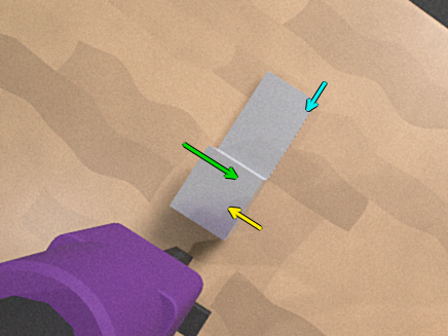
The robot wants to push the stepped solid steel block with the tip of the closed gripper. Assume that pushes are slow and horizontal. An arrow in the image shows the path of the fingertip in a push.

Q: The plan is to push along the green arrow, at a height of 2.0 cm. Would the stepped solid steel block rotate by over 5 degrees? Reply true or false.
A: false
